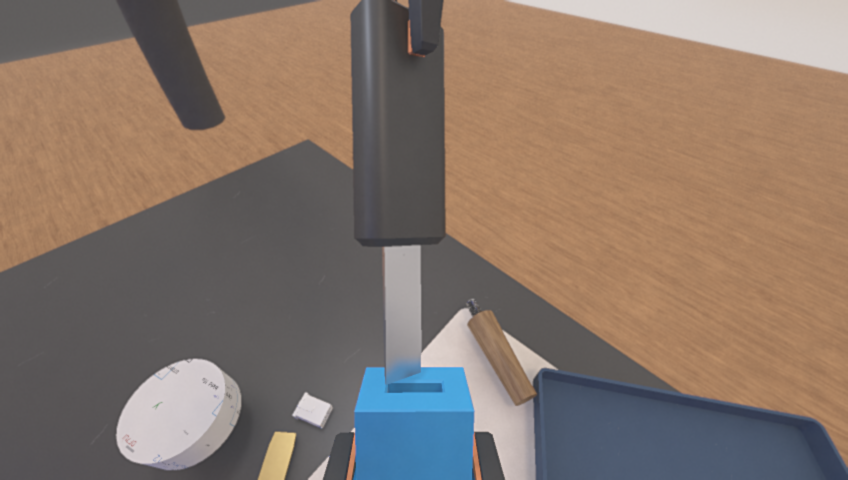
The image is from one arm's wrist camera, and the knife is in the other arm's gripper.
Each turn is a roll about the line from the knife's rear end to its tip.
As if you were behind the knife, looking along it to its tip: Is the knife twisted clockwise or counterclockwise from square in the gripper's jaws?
Counterclockwise
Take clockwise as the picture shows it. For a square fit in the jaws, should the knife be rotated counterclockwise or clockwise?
Clockwise
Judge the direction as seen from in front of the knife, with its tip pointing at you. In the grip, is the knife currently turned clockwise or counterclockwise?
Clockwise
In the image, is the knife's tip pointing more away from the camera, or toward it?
Away
